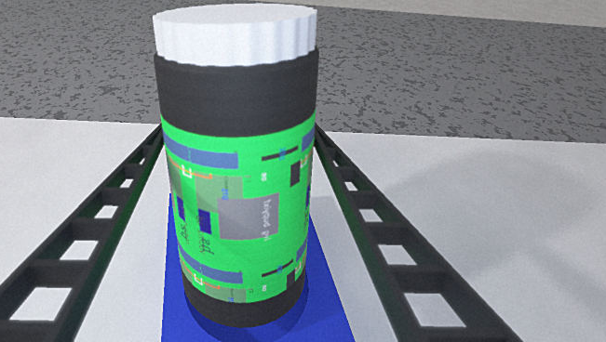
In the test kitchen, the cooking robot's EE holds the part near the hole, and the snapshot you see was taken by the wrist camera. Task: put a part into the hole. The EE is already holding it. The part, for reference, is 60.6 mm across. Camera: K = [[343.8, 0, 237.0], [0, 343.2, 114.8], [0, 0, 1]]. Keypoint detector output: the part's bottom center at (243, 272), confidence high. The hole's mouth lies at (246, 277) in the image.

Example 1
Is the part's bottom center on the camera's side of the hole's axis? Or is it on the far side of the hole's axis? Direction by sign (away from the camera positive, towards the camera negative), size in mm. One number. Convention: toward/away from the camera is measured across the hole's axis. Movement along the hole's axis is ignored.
-0.8

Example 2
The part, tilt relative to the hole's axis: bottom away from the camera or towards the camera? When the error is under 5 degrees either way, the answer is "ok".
towards

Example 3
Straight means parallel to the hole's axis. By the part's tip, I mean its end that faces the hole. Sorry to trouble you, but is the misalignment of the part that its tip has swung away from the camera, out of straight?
No

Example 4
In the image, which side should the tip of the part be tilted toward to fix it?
Left

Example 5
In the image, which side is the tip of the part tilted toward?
Right

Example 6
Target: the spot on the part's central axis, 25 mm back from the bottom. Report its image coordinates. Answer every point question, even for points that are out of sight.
(242, 234)

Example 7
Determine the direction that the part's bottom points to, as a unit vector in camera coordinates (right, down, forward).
[0.03, 0.92, 0.40]

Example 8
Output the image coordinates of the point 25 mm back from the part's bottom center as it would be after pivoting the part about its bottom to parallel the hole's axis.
(244, 242)

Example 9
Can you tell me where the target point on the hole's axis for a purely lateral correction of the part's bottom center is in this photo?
(246, 271)

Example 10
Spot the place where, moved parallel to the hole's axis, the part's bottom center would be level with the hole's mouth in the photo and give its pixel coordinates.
(243, 279)
